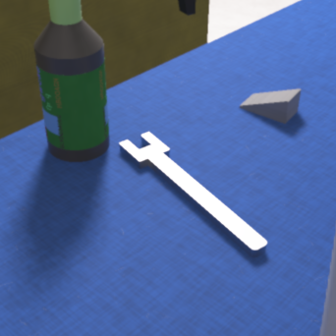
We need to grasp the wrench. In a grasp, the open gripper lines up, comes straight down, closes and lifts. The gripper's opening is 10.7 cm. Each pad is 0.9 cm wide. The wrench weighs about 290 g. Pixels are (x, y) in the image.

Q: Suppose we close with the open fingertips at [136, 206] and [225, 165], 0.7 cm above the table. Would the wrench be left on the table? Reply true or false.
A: false
